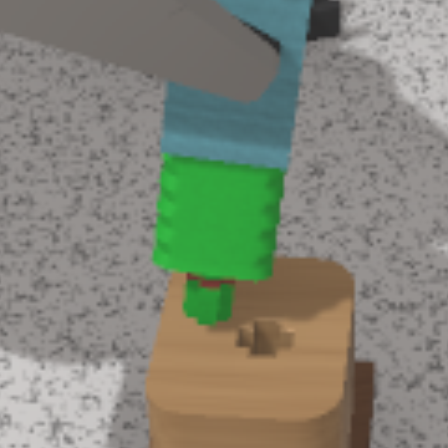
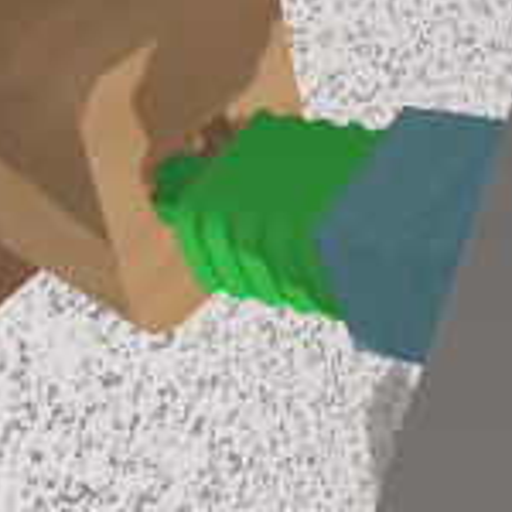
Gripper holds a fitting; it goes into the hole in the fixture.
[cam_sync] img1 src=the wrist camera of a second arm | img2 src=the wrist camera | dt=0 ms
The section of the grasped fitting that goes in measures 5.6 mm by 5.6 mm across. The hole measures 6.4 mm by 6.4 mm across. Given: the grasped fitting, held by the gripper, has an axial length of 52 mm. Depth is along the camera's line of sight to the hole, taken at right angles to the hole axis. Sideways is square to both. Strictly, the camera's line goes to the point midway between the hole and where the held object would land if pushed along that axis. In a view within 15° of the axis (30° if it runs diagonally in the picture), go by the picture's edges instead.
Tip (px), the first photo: [206, 315]
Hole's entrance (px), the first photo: [265, 337]
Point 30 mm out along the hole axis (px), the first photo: [257, 115]
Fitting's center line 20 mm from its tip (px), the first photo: [225, 156]
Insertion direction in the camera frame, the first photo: [0.02, 0.72, 0.69]
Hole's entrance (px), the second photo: [222, 146]
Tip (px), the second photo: [168, 186]
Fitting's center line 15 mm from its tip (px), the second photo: [308, 212]
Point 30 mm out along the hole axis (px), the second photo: [499, 285]
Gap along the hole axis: 1.3 mm
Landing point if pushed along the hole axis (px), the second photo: [157, 180]
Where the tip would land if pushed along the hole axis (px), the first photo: [207, 323]
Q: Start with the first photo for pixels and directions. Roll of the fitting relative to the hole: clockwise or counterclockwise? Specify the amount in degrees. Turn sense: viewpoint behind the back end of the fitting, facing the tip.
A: 3° counterclockwise
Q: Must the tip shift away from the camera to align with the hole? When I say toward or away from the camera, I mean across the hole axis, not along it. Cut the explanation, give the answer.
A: No
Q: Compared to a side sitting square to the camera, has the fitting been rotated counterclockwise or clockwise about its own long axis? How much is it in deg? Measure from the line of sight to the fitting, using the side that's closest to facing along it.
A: Can't tell exactly from this view: somewhere between 22° clockwise and 7° counterclockwise. I'd look again from closer, or from another side.
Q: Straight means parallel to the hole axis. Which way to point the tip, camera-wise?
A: Away from the camera.
